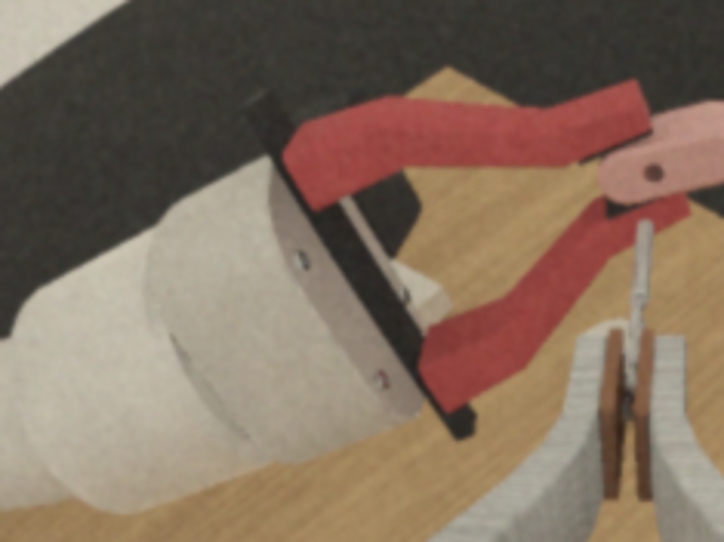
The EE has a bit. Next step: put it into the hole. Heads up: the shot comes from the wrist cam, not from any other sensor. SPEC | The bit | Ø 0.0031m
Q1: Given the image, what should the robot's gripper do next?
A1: Shift the bit 1.2 mm away from the viewer. Then guide it straight in.
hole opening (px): (653, 174)
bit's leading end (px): (645, 226)
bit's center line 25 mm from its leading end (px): (640, 296)
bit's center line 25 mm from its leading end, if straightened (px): (636, 299)
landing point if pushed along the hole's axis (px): (652, 168)
